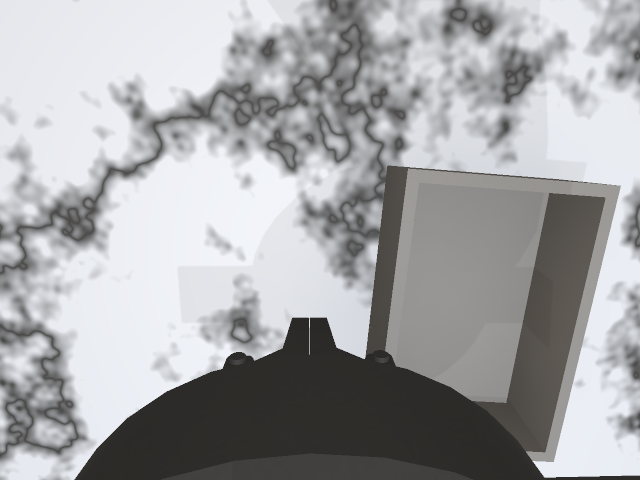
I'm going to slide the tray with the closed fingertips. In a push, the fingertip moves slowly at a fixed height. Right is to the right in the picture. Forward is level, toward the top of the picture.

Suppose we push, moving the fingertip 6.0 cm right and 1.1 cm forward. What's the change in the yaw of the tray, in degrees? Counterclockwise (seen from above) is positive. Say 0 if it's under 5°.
0
